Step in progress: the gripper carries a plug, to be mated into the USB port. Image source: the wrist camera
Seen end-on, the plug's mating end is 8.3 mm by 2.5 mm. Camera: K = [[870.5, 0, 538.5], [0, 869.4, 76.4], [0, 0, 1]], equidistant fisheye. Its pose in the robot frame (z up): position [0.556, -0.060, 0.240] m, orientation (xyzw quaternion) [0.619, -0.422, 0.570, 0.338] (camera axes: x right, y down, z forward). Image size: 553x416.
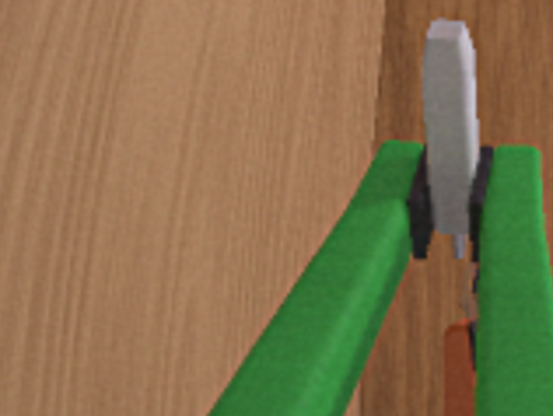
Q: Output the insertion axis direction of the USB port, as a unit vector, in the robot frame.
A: [-0.56, -0.82, 0.14]

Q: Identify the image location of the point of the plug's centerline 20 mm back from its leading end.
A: (453, 163)

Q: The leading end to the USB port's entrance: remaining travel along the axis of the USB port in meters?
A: 0.012 m

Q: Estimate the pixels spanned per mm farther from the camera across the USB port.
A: 3.1

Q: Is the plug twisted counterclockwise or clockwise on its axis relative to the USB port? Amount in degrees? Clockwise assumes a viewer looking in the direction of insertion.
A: Can't tell exactly from this view: somewhere between 12° clockwise and 20° counterclockwise. A closer look or another angle would help.

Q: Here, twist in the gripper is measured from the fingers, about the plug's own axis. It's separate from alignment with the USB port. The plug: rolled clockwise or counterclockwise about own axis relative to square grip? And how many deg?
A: Hard to tell from this view: probably between 16° clockwise and 16° counterclockwise. I'd look again from closer, or from another side.

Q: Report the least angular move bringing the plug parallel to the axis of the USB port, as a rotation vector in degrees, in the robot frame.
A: [-12, 8, 2]

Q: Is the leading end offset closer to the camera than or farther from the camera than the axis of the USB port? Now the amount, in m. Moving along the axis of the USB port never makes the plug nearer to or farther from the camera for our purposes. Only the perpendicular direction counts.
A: 0.002 m closer

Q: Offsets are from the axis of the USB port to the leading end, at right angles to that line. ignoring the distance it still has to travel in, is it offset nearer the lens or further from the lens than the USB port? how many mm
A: nearer the lens, 2 mm

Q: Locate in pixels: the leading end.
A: (459, 246)

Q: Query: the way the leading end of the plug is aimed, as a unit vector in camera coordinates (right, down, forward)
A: [0.00, 0.88, 0.48]

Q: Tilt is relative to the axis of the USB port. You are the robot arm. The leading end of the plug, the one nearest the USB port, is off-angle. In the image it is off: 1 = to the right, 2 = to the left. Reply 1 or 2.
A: 2

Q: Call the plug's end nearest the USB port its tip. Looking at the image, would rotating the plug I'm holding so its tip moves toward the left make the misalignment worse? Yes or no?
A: Yes

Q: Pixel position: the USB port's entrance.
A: (479, 279)

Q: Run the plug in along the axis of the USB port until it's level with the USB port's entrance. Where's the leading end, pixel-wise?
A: (477, 288)

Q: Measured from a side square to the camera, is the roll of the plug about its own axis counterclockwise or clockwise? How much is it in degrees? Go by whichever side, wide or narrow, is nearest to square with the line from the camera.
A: Hard to tell from this view: somewhere between 20° clockwise and 12° counterclockwise. I'd look again from closer, or from another side.
